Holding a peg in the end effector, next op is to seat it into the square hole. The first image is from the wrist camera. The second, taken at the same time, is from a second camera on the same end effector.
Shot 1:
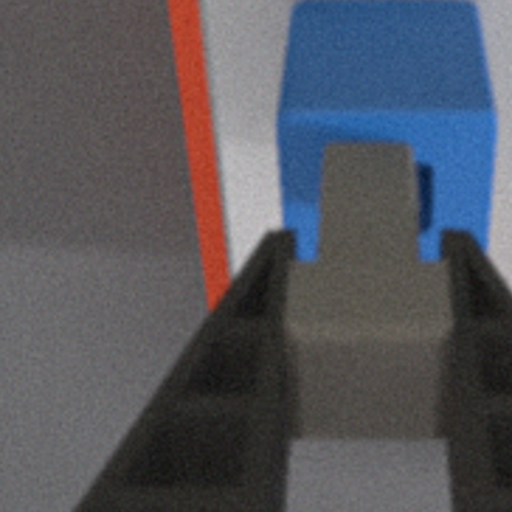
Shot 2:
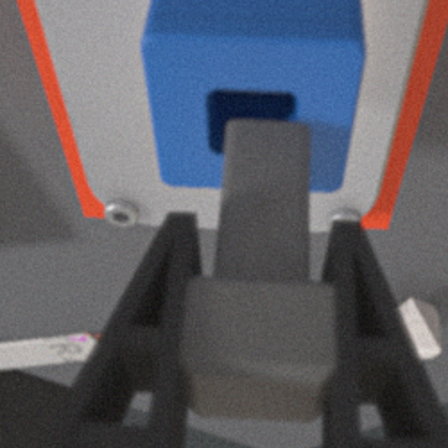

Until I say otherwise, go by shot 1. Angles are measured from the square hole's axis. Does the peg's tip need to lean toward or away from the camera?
It needs to lean toward the camera.

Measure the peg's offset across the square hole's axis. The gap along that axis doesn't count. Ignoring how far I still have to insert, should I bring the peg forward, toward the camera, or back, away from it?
I should bring it back.

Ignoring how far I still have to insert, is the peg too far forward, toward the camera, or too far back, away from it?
It's too far forward.

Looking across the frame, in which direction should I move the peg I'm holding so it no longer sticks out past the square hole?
To the right.
